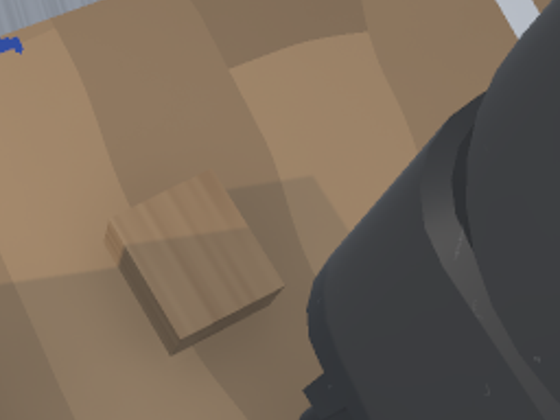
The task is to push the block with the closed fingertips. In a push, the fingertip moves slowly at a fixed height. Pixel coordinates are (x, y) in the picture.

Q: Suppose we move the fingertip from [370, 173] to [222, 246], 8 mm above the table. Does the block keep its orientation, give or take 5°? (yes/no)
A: yes

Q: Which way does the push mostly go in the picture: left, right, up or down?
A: left
